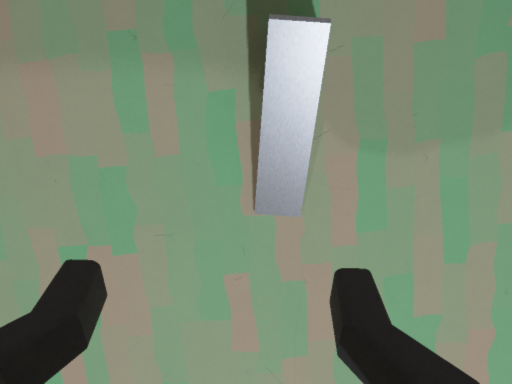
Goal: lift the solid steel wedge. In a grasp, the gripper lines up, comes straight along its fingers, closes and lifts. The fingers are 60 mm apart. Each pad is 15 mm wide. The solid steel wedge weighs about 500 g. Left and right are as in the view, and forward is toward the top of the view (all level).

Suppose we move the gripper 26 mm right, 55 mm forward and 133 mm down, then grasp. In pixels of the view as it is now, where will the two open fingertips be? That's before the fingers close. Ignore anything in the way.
(232, 65) and (349, 68)

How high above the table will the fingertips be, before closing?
8 mm

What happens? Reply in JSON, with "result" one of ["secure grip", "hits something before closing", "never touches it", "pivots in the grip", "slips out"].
{"result": "secure grip"}

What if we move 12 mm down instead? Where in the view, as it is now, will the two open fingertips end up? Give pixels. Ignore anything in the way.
(117, 262) and (325, 268)

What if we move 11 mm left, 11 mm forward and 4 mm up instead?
(52, 246) and (293, 253)

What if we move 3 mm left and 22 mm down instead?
(118, 248) and (311, 254)

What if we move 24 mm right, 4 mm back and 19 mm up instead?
(183, 333) and (450, 342)
